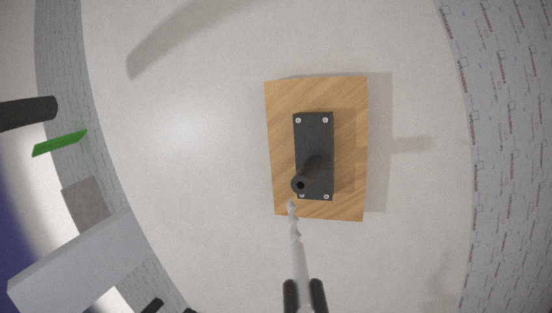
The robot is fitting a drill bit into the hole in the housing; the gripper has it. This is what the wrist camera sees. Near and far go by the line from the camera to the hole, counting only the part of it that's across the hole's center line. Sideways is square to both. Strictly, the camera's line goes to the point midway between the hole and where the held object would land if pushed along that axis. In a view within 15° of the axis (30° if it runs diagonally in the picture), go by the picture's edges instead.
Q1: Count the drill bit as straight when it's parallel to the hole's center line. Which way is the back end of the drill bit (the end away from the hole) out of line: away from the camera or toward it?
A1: Toward it
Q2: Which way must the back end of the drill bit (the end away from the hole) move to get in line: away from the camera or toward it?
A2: Away from the camera
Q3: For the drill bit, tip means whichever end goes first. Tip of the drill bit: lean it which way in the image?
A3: Right
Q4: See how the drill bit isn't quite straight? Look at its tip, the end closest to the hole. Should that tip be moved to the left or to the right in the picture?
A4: Right
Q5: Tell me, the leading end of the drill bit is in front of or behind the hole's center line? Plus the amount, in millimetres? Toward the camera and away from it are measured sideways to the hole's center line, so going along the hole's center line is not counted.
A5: behind, 1 mm
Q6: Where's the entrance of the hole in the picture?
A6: [300, 185]
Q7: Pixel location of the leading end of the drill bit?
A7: [291, 202]
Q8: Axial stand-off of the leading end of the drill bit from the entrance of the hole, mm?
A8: 25 mm
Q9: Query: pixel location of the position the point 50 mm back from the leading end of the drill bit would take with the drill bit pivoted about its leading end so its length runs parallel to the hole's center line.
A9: [260, 251]
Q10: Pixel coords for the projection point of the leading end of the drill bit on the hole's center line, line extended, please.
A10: [291, 200]
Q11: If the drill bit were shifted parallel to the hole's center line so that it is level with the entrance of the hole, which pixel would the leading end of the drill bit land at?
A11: [300, 186]
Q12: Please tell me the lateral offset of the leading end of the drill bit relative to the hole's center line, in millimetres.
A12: 1 mm
